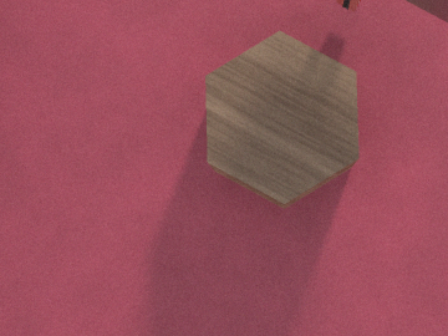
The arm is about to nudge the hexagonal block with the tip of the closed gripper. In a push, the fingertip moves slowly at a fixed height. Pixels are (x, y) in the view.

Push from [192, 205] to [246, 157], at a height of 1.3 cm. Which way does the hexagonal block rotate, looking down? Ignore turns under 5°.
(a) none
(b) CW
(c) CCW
a
